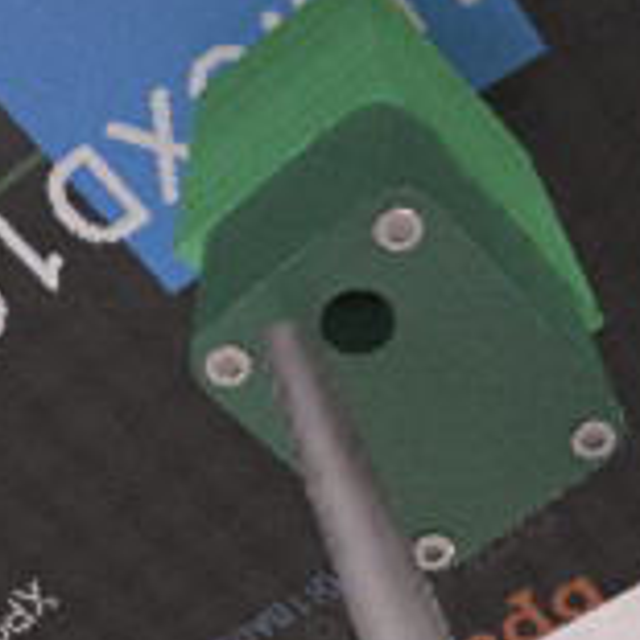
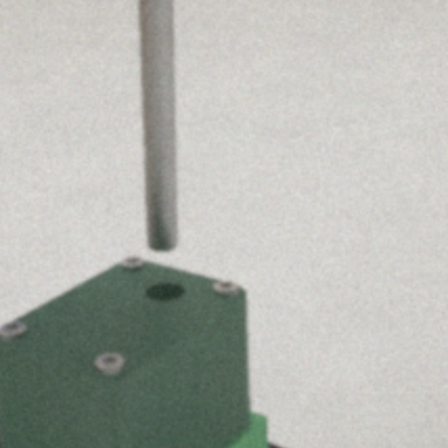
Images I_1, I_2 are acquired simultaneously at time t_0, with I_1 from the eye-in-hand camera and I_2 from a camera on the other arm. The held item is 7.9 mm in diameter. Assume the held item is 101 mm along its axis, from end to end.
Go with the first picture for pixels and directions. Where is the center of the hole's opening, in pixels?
(357, 322)
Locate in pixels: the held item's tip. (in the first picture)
(292, 347)
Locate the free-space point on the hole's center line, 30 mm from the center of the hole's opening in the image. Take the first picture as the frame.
(373, 445)
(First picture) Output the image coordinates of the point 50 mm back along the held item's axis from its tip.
(388, 595)
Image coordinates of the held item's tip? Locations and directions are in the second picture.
(162, 243)
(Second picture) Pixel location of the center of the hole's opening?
(165, 291)
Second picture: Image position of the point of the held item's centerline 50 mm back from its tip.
(157, 54)
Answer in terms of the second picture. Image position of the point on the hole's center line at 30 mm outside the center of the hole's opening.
(159, 173)
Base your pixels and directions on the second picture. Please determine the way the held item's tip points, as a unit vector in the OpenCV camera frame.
[-0.01, 0.90, 0.44]
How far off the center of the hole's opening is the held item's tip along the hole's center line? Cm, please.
0.87 cm
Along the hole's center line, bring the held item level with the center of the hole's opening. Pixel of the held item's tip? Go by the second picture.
(164, 276)
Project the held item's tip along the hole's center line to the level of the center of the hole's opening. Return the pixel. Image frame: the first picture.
(290, 315)
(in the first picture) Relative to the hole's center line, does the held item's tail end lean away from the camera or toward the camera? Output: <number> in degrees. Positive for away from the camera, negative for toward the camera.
1
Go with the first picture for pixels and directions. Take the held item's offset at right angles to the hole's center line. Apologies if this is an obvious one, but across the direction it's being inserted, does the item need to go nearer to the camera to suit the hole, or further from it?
further
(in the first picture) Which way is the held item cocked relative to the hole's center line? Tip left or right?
Left
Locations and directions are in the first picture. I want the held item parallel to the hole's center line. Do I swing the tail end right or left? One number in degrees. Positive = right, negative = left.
-9
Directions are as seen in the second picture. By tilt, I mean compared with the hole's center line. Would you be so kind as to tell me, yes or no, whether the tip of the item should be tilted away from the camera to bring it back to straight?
No
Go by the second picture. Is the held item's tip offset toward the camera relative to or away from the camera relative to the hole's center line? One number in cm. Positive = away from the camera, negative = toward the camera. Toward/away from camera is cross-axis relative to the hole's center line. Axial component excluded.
0.87
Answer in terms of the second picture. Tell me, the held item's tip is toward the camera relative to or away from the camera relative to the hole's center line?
Away
